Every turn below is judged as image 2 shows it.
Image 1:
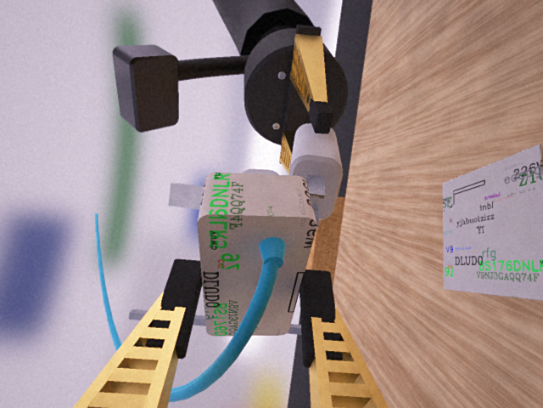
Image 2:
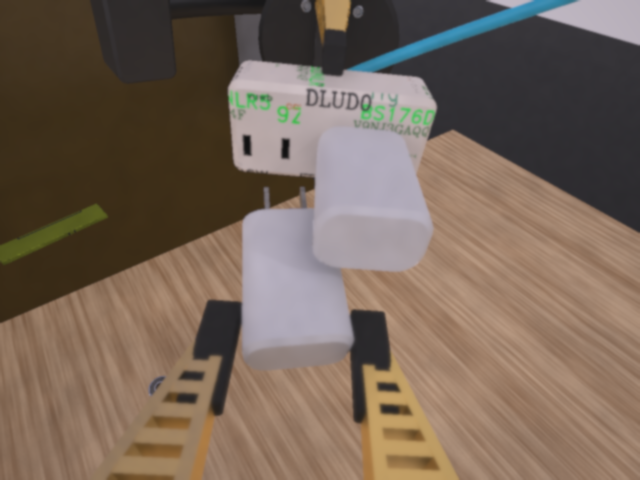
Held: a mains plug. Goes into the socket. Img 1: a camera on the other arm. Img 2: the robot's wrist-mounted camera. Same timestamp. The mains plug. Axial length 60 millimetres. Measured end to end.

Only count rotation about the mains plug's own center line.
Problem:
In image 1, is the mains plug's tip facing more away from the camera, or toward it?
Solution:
Toward
